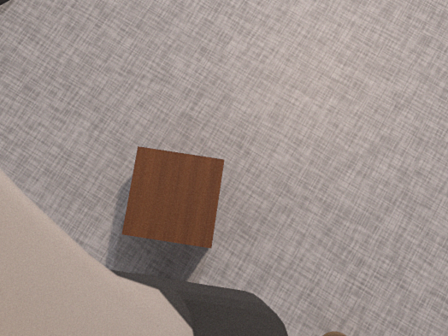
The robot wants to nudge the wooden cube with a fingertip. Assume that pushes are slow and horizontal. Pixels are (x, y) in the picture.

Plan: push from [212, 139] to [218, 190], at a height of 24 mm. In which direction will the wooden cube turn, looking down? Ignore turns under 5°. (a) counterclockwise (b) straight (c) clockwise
c
